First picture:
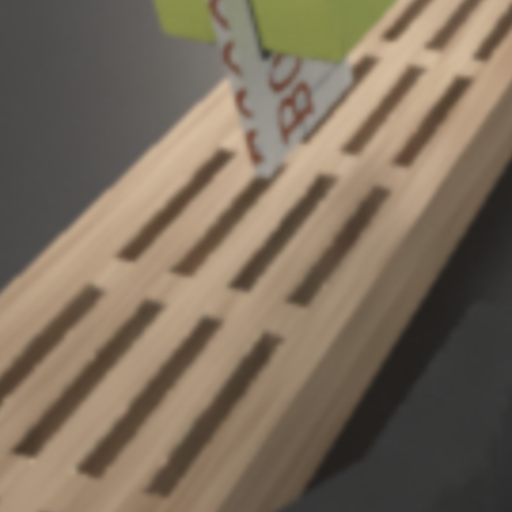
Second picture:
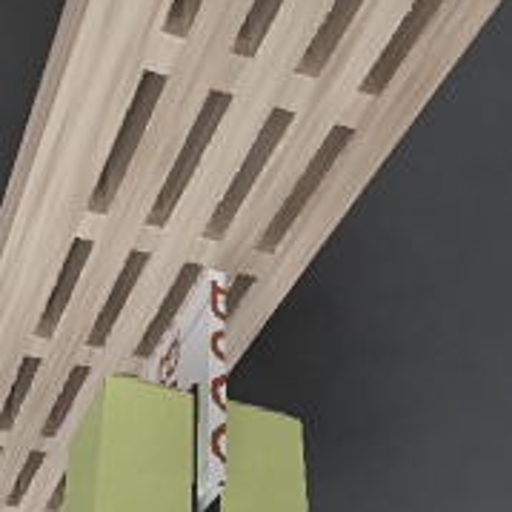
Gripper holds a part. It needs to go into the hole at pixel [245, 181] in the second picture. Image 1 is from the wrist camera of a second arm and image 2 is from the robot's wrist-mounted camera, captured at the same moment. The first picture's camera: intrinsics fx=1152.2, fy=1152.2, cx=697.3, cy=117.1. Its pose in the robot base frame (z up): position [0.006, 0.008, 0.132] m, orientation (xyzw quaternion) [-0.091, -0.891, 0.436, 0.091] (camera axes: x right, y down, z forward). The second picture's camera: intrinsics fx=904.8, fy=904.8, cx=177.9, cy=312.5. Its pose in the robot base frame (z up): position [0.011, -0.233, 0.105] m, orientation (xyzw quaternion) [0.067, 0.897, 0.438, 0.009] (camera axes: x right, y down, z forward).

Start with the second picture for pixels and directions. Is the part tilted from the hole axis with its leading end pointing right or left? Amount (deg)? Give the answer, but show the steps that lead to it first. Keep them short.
Leading end at [184, 322]
10 mm back along its center line: [183, 379]
If it were straight, that would be at [187, 380]
The difference has a component of 4.6 px left
At about 7.35 px/mm, that's 4.6 / 7.35 = 0.6 mm
Its rear end leans asin(0.6 / 10) = 3° that way, so its leading end points right
Final answer: right, 3°

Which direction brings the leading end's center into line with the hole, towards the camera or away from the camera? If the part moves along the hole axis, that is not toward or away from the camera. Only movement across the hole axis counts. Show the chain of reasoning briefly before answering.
The second picture: leading end at [184, 322], hole at [245, 181]
The first picture: leading end at [306, 126], hole at [385, 107]
Let g be the gap along the axis, d the offset away from the second picture's camera, and s the offset to the right in the second picture
s ≈ -10.1 mm
In the second picture it looks 18.6 mm out along the axis: 0.7 g + 0.72 d + 0.04 s = 18.6
In the first picture it looks -1.7 mm out along the axis: 0.8 g - 0.6 d - 0.04 s = -1.7
Solving: g = 9.9 mm, d = 16.7 mm
Final answer: towards

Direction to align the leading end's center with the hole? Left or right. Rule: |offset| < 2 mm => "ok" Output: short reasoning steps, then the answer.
Leading end at [184, 322], hole at [245, 181]
Gap along the axis ≈ 9.9 mm
Pushed straight in, it lands at [181, 269]
Its miss has a component of 71.2 px left
Scale that way ≈ 7.05 px/mm
Offset = 71.2 / 7.05 = 10.1 mm
Final answer: right
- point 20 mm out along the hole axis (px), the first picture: [374, 2]
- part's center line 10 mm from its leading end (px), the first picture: [293, 69]
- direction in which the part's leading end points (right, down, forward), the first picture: [-0.02, 0.81, 0.59]
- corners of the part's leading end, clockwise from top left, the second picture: [209, 268], [224, 272], [162, 369], [149, 366]
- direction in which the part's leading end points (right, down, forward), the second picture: [0.02, -0.77, 0.63]
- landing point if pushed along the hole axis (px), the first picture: [315, 179]
